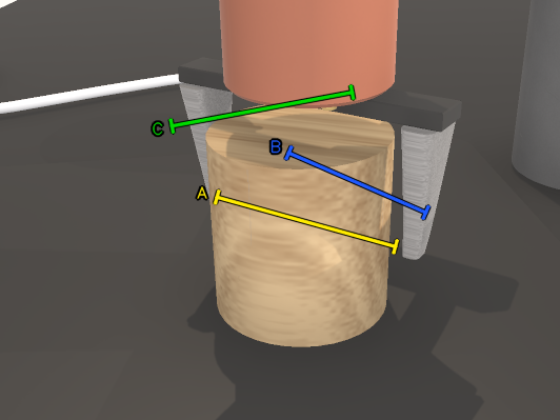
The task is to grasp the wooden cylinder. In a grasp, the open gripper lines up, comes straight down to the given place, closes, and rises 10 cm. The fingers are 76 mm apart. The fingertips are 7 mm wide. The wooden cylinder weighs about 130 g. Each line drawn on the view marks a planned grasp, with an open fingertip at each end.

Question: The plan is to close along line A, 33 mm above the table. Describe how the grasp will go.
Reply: It's held firmly, and lifts cleanly.
